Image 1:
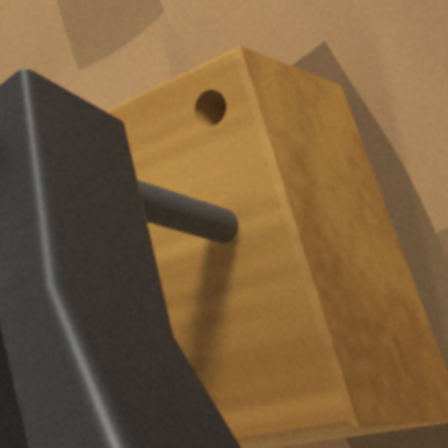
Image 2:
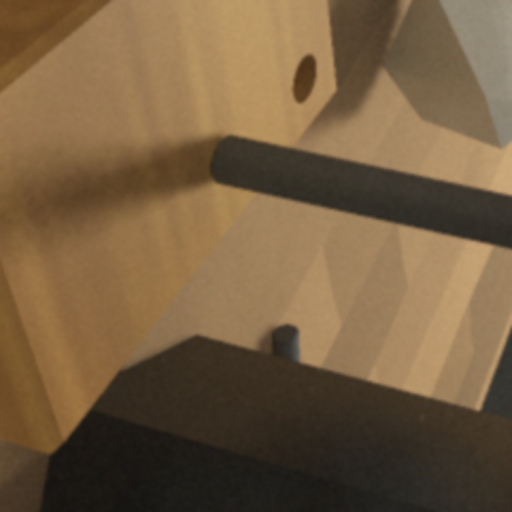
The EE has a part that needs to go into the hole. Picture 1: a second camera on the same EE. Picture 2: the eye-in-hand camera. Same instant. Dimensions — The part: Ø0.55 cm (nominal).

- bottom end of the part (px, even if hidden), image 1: [224, 226]
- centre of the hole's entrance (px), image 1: [210, 107]
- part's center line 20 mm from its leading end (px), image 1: [149, 203]
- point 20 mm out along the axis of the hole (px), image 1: [135, 84]
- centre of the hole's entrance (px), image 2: [305, 78]
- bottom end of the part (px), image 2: [221, 158]
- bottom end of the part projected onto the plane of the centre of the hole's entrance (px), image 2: [218, 157]
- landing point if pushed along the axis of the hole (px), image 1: [225, 226]

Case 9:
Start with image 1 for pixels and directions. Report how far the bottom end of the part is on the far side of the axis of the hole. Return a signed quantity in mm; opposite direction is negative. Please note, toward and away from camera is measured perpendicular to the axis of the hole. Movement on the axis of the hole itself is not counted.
-7.1

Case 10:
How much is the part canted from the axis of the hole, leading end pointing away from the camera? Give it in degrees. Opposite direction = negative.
1

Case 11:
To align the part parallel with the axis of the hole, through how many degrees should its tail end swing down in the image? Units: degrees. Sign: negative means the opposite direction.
4

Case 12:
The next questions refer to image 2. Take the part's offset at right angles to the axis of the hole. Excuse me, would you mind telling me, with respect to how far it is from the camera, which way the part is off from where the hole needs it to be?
Too near the camera

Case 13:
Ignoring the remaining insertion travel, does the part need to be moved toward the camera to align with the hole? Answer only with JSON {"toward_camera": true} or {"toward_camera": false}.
{"toward_camera": false}

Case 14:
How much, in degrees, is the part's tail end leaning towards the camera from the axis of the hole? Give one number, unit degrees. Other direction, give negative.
-4

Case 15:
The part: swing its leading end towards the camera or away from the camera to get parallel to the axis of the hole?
away
